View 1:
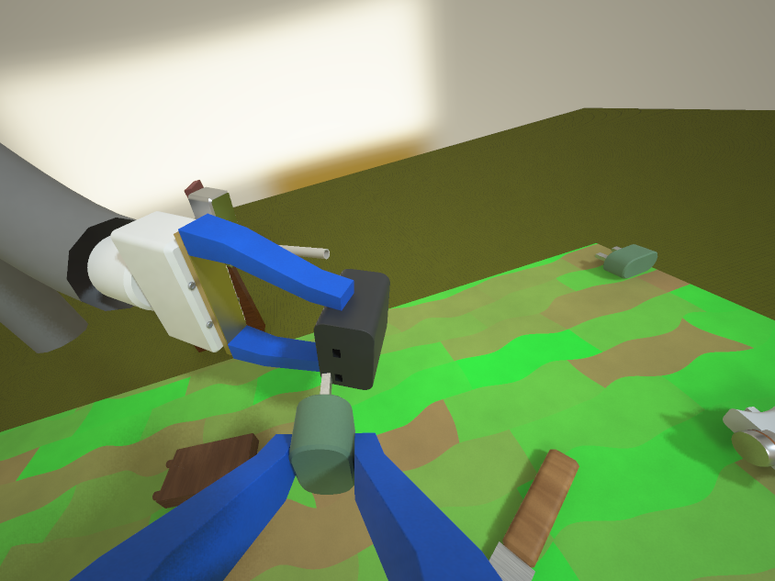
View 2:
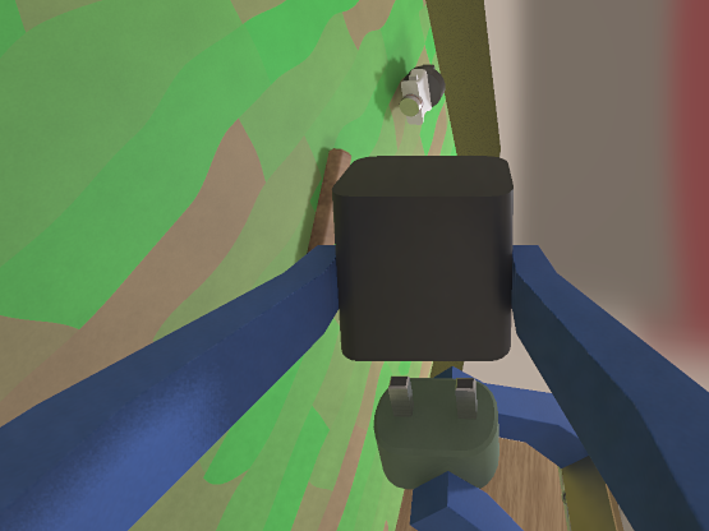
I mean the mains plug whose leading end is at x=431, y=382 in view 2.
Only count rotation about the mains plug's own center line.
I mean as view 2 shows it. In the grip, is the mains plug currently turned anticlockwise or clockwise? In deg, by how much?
clockwise, 4°
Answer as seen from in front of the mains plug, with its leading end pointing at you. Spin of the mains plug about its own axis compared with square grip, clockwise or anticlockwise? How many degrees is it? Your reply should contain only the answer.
clockwise, 4°
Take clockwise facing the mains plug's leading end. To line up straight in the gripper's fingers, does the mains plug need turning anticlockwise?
yes
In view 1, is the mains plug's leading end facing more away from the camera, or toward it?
away
